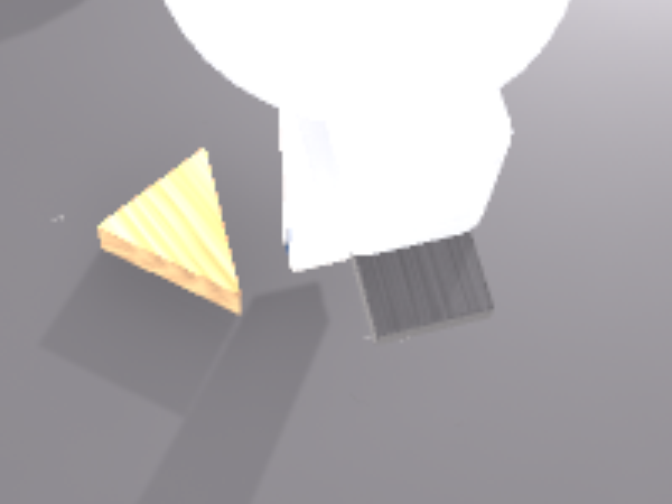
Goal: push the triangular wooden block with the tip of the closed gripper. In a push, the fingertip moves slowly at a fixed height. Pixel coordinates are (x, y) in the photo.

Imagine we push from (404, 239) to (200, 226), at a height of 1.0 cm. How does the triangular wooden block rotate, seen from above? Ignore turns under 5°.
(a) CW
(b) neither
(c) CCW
b
